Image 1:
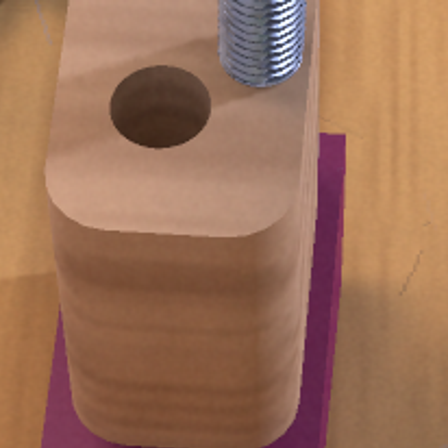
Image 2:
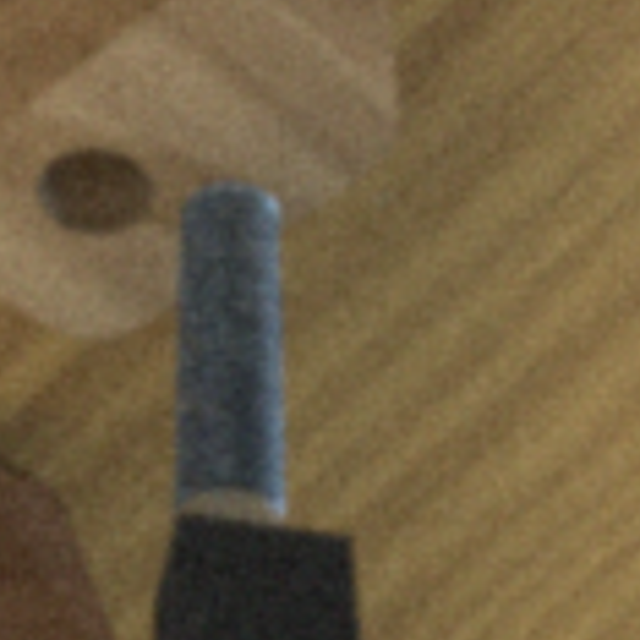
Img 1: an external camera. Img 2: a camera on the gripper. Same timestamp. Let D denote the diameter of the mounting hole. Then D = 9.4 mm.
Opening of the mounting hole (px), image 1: [160, 106]
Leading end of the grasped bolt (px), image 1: [260, 54]
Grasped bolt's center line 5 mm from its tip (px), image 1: [261, 22]
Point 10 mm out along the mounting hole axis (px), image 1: [156, 39]
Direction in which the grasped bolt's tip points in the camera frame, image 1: [0.02, 0.44, 0.90]
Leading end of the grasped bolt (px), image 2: [229, 213]
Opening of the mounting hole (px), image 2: [95, 192]
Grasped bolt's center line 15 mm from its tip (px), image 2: [229, 361]
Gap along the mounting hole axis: 0 mm
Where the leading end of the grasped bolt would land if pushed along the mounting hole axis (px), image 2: [229, 210]
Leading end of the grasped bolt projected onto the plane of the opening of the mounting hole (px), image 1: [260, 56]

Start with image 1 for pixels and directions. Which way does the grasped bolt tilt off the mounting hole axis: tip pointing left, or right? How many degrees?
2° left

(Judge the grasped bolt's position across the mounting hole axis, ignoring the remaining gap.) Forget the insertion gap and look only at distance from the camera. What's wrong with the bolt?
Too far from the camera.

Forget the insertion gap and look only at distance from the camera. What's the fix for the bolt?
Move it toward the camera.

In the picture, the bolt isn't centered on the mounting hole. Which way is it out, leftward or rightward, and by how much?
Rightward, 9 mm

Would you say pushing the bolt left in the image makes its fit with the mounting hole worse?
No
